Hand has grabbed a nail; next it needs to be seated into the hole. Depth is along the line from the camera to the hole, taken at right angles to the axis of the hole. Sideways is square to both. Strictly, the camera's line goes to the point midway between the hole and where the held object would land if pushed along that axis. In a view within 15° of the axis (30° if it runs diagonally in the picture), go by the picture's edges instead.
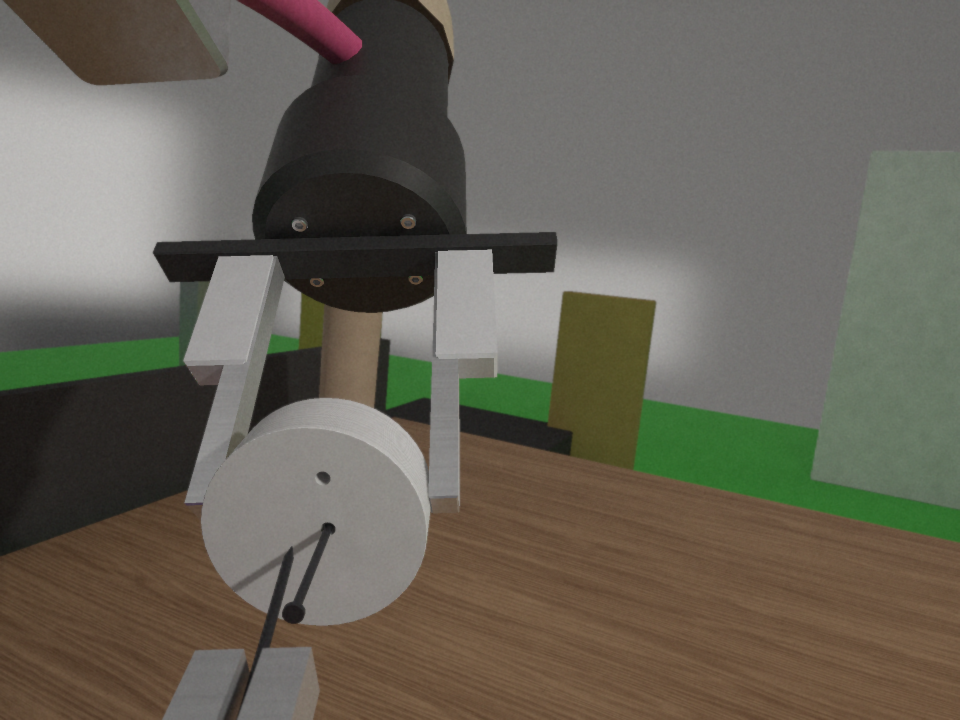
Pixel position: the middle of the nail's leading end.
(291, 546)

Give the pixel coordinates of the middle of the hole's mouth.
(322, 478)

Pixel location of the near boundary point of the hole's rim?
(325, 472)

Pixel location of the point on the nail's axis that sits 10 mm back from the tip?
(279, 590)

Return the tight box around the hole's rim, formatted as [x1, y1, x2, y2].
[315, 471, 330, 485]

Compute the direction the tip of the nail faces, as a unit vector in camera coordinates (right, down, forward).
[-0.06, -0.48, 0.87]

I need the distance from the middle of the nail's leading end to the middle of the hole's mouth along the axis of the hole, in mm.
23.0

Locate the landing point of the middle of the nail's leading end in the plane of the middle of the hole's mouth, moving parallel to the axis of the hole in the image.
(321, 486)

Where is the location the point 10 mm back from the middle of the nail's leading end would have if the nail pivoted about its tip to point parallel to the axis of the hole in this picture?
(275, 580)

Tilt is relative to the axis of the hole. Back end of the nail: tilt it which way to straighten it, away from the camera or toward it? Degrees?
Toward the camera, 10°

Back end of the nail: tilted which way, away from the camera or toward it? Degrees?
Away from the camera, 10°

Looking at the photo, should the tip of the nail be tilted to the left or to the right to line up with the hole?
To the right.

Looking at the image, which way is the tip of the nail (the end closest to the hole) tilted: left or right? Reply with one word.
left

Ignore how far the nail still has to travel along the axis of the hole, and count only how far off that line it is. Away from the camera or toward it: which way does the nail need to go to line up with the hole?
toward

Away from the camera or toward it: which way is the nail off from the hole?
away
